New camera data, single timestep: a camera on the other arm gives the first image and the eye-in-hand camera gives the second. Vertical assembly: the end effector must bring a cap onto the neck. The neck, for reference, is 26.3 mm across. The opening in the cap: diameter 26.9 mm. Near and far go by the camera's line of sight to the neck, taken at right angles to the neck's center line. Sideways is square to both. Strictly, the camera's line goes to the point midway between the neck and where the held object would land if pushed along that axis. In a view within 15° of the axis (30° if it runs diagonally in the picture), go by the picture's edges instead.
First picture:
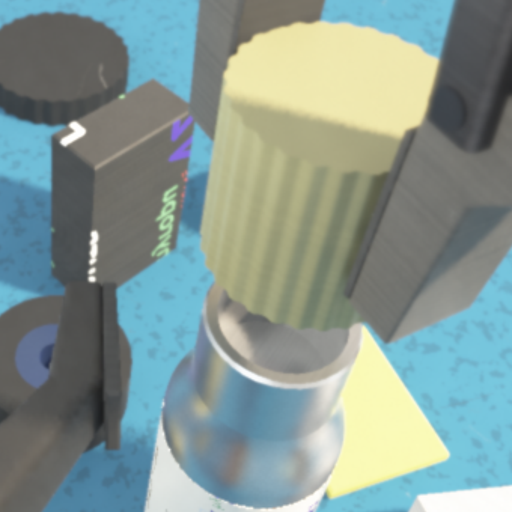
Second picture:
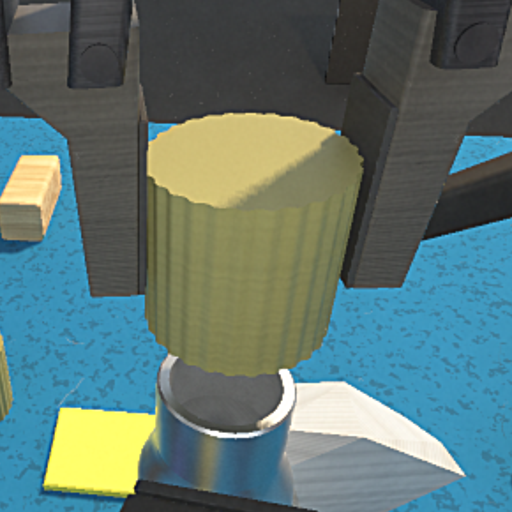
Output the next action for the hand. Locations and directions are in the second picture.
It's lined up and straight, so guide it straight on.
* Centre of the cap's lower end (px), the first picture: (302, 247)
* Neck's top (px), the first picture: (283, 317)
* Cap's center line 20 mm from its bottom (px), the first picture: (329, 149)
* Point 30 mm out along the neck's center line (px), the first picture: (321, 190)
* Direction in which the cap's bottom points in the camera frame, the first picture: [-0.02, 0.72, 0.70]
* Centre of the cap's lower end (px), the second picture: (233, 312)
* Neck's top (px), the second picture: (225, 381)
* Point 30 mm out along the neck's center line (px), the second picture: (241, 252)
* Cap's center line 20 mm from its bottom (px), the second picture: (242, 214)
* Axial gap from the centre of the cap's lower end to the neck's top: 17.5 mm
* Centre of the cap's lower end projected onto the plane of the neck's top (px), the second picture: (224, 381)
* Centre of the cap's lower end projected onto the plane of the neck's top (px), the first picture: (281, 317)
